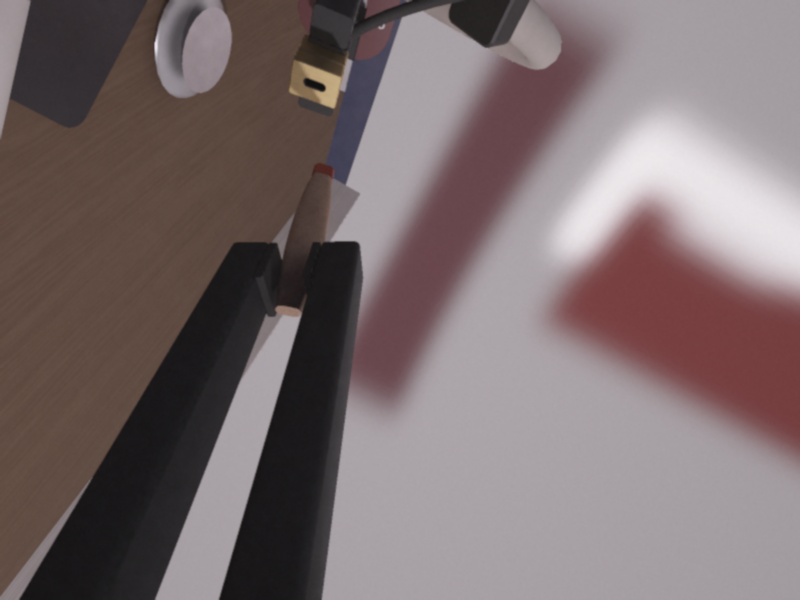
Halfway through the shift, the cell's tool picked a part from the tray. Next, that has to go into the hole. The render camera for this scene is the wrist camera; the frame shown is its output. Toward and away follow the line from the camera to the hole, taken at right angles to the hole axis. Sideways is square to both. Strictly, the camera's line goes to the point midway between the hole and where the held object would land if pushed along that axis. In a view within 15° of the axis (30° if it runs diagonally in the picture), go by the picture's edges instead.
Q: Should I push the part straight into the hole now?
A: No. Turn the part 3° clockwise, as seen from its tail end. Shift the part 11.9 mm left and 14.7 mm towards the camera. Then guide it straight in.
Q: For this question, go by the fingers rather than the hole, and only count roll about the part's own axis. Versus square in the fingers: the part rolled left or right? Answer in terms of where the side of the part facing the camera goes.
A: Right
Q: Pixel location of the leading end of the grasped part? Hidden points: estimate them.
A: x=324, y=166
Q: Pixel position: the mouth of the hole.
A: x=314, y=85
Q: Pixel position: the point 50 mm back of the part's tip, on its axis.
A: x=300, y=265
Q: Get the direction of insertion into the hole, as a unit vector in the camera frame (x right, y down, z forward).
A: [0.04, -0.80, 0.60]
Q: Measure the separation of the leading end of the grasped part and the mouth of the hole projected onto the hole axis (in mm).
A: 25.0 mm
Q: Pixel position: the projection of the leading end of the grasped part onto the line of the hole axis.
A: x=302, y=119
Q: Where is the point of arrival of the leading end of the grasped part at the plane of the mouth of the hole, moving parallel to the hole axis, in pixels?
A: x=333, y=130
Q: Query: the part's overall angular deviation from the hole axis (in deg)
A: 0°
